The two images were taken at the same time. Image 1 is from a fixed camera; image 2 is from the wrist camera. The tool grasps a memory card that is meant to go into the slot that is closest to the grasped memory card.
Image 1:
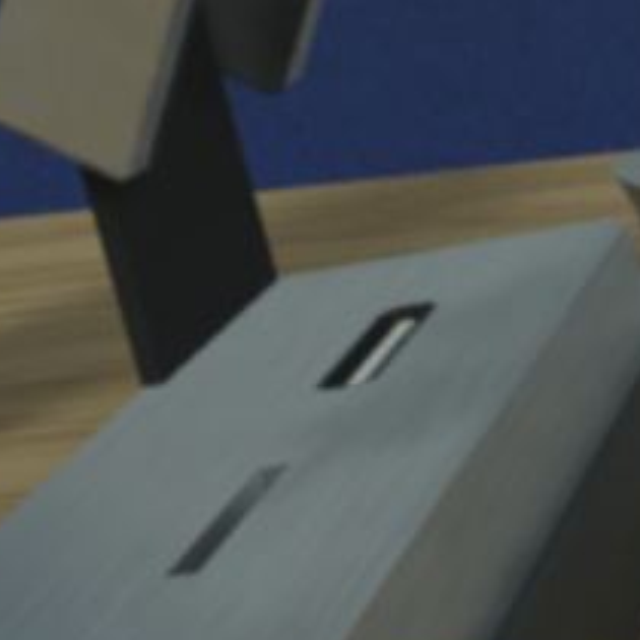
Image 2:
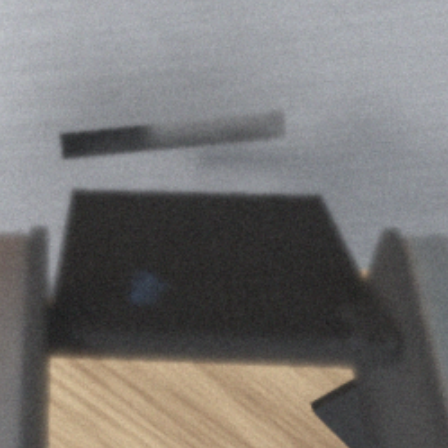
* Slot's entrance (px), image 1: (230, 517)
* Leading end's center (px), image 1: (213, 332)
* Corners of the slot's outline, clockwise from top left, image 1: (258, 468), (290, 463), (198, 572), (163, 577)
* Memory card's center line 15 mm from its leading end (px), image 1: (166, 165)
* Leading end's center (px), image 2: (194, 201)
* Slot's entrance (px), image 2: (172, 135)
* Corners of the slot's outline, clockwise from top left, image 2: (59, 133), (284, 110), (285, 137), (62, 159)
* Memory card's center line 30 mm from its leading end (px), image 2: (216, 338)
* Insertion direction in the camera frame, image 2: [0.04, -0.25, 0.97]
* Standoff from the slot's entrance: 15.9 mm
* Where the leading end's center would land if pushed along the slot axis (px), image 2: (180, 157)
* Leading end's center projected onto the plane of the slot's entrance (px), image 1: (260, 510)

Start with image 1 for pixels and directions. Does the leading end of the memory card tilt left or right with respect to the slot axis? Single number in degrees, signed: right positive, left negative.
1

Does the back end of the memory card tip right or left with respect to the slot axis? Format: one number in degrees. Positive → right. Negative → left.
-1

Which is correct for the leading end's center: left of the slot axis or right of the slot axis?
Right

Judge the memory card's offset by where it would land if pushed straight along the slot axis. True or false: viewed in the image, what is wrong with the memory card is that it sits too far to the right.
True

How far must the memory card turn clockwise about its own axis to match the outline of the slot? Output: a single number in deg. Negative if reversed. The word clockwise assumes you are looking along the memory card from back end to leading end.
-6

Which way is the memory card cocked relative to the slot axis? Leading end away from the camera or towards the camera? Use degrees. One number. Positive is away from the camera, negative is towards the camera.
3

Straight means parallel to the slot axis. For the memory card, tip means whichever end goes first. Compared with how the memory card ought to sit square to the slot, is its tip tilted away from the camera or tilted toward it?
Away from the camera

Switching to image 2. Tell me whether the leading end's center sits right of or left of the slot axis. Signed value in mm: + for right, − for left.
0.2
